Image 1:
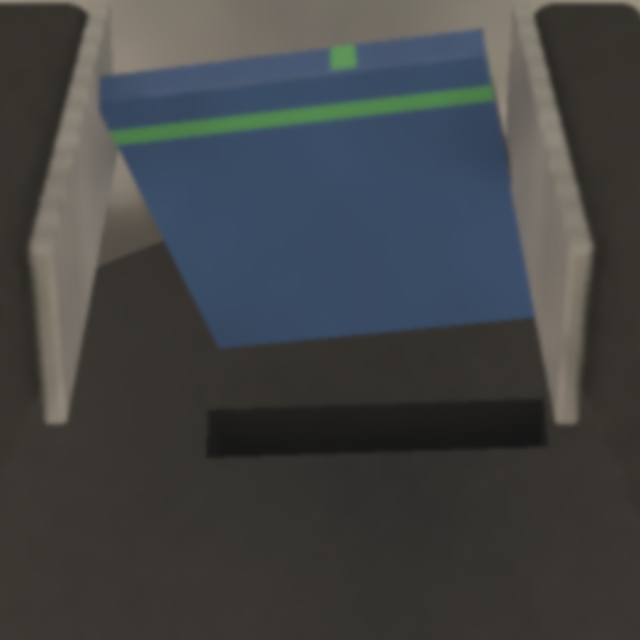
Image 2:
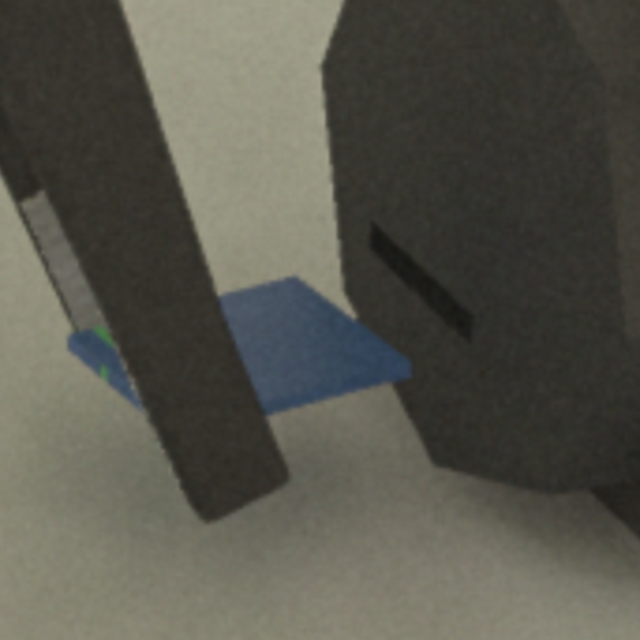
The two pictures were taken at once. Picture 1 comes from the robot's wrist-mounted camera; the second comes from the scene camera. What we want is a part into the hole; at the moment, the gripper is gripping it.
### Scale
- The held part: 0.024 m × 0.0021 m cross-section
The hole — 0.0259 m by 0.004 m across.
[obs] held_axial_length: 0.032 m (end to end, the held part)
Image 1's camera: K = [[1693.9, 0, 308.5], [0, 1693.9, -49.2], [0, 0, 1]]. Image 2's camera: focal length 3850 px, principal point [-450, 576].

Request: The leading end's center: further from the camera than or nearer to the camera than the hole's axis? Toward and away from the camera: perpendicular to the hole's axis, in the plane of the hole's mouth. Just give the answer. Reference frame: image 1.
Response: Further
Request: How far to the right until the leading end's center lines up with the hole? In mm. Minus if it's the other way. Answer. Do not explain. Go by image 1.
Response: -1
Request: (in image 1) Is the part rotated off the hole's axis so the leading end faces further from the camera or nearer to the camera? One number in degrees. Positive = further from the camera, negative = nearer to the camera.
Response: -1
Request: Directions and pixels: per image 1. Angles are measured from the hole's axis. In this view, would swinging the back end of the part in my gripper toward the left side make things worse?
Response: Yes
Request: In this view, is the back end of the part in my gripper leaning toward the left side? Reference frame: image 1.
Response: Yes
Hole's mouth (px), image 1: [375, 427]
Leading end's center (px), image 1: [377, 321]
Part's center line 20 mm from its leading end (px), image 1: [324, 173]
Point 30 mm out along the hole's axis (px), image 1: [353, 217]
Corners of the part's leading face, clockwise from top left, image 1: [220, 324], [537, 292], [539, 317], [219, 349]
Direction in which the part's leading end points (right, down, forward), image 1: [0.20, 0.65, 0.74]
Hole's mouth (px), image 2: [419, 281]
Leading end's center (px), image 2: [352, 324]
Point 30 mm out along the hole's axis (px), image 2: [186, 323]
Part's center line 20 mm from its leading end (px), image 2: [208, 363]
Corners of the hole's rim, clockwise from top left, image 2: [370, 219], [473, 316], [470, 346], [368, 248]
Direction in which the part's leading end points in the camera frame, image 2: [0.91, -0.25, 0.32]
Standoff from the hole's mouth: 8 mm
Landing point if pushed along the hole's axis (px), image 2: [413, 313]
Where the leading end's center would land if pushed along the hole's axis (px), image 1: [381, 371]
